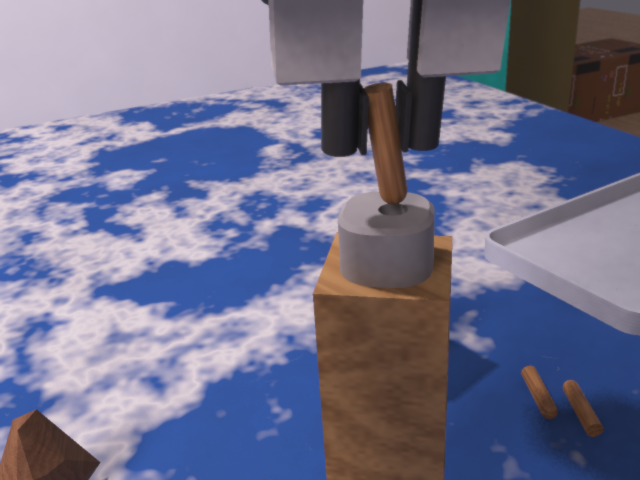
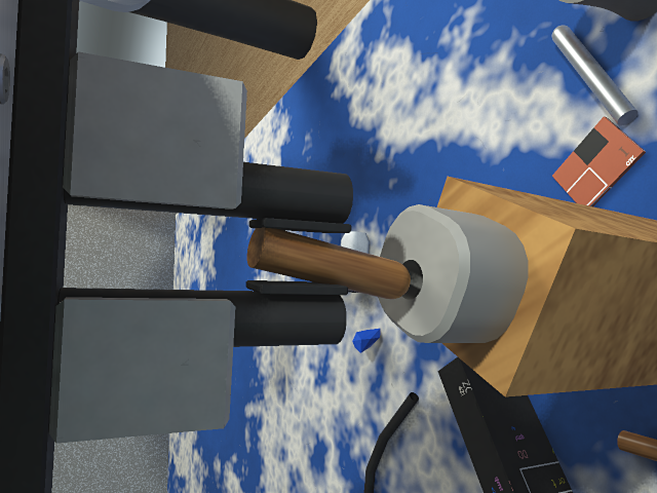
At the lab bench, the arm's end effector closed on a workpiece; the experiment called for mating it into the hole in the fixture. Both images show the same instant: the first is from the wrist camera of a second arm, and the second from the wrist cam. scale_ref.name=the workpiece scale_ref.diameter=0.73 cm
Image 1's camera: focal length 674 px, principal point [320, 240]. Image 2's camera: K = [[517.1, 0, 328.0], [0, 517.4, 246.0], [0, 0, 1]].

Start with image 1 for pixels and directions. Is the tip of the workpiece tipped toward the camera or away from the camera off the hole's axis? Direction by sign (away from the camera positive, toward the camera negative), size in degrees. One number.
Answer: 3.8
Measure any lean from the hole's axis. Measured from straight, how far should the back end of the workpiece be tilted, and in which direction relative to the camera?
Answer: 3.8°, away from the camera
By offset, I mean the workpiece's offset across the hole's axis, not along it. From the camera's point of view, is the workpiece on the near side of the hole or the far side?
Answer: The far side.
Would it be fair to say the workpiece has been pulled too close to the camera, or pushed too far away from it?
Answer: pushed
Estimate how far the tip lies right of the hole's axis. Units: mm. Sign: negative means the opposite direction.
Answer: 0.6
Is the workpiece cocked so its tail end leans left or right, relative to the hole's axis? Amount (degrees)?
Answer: left, 7.5 degrees
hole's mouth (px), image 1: [393, 209]
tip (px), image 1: [395, 202]
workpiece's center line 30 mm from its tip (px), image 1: [377, 91]
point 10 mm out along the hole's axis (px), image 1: [392, 173]
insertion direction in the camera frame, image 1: [0.06, 0.89, 0.46]
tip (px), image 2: [405, 283]
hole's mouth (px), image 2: [409, 279]
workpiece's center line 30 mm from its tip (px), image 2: [261, 247]
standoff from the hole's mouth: 1.5 mm
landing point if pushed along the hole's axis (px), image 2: [411, 284]
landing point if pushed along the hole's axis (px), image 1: [395, 207]
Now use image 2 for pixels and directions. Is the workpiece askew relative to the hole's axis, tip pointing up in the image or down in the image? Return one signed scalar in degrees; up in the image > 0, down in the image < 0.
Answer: -8.3
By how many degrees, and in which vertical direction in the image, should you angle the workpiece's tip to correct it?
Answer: 8.3° up
